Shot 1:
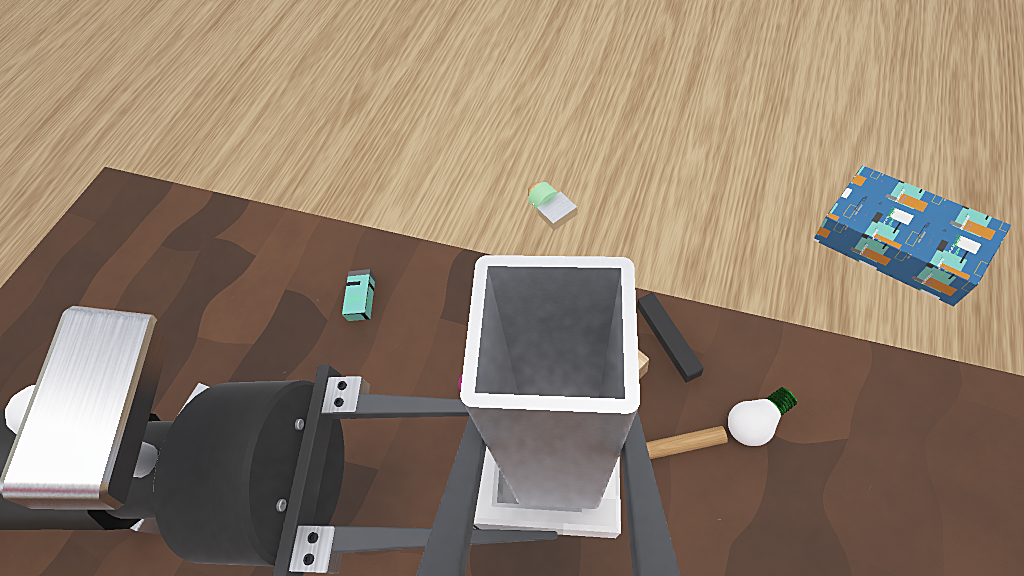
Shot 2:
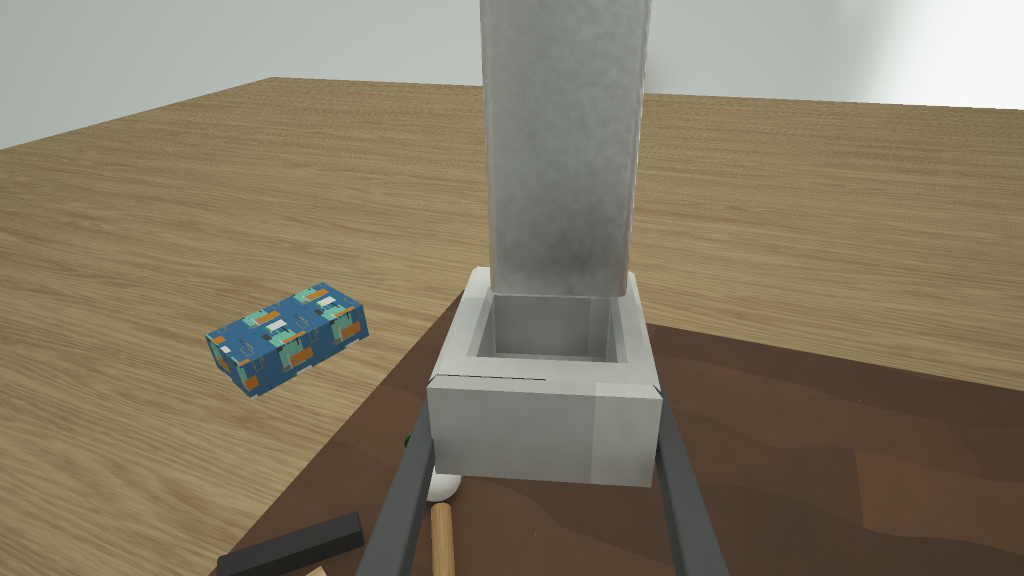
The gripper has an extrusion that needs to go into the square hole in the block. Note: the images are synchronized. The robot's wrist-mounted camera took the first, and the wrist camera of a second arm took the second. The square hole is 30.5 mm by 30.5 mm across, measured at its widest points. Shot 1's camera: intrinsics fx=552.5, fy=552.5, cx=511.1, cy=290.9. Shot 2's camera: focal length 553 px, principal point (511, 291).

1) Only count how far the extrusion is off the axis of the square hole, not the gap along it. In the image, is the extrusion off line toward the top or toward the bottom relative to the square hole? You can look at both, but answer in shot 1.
Toward the bottom
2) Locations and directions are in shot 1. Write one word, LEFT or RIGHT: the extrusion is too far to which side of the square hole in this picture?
RIGHT
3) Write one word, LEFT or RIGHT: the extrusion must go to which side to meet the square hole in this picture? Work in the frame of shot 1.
LEFT
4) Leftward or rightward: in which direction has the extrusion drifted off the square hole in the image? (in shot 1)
Rightward
